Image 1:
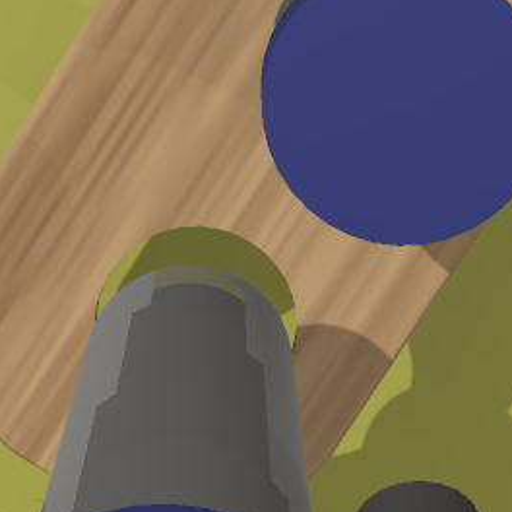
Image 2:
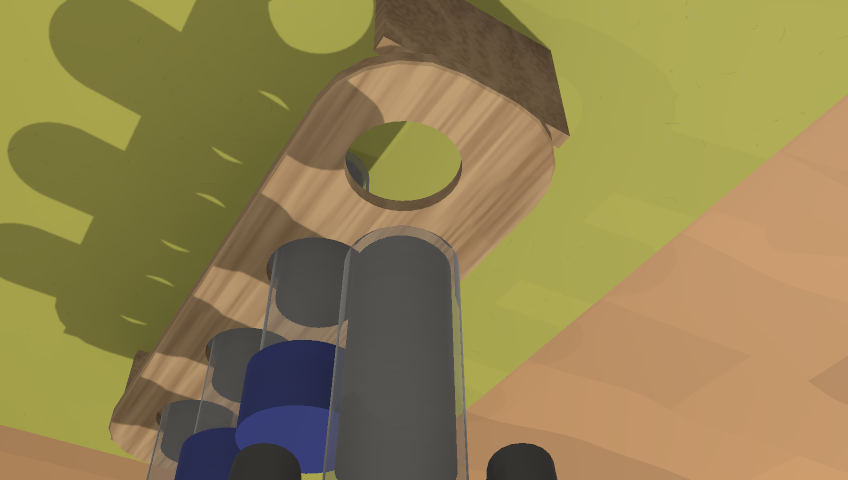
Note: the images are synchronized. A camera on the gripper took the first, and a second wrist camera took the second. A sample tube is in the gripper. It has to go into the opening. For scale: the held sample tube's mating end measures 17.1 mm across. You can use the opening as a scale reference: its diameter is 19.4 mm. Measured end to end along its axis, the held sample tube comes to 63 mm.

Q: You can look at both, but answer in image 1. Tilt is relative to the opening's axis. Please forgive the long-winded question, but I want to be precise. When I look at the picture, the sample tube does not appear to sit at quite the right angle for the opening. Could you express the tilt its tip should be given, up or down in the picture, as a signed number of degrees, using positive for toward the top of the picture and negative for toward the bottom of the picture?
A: -3°
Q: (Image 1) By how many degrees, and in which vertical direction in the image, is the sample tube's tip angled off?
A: 3° up
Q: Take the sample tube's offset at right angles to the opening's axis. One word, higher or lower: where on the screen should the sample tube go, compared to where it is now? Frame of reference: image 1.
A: lower
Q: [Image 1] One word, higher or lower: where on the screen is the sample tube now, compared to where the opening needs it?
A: higher
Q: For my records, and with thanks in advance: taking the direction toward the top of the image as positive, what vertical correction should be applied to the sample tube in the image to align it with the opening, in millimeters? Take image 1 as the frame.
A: -2.2 mm
